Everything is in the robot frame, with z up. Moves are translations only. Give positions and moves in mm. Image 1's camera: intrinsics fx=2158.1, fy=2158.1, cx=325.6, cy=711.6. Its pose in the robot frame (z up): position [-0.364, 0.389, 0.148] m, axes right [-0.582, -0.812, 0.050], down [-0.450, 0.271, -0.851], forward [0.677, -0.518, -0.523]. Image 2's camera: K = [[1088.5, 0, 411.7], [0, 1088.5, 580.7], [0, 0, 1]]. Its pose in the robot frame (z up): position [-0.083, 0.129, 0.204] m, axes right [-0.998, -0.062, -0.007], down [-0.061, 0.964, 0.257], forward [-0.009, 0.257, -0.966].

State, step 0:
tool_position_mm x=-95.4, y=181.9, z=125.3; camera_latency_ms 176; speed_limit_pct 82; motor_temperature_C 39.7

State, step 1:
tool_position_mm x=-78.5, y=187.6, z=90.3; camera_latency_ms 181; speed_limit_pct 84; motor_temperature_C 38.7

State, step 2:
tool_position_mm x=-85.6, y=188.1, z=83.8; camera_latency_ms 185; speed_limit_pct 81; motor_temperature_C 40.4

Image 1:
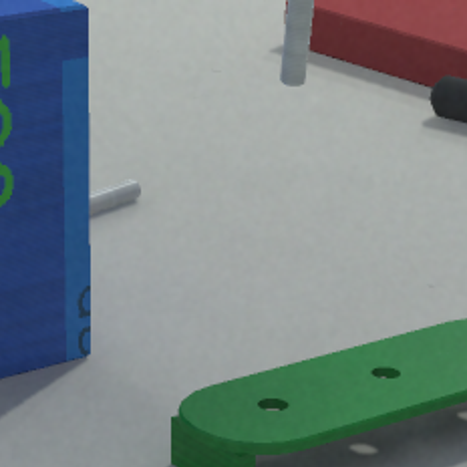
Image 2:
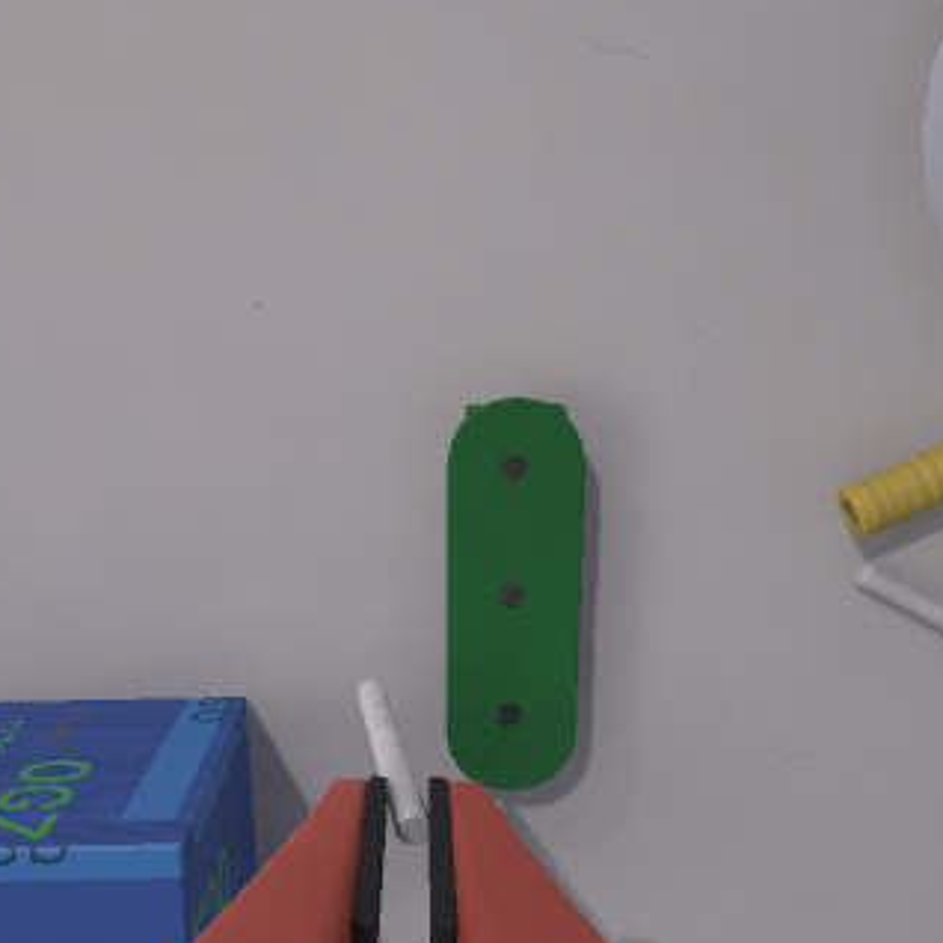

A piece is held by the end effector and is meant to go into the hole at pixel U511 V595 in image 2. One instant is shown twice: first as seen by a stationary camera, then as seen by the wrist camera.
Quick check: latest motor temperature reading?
40.4 C
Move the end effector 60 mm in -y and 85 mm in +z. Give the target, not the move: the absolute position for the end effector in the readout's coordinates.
x=-85.6, y=128.1, z=168.8
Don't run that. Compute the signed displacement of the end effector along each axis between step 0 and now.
x=9.8, y=6.2, z=-41.5
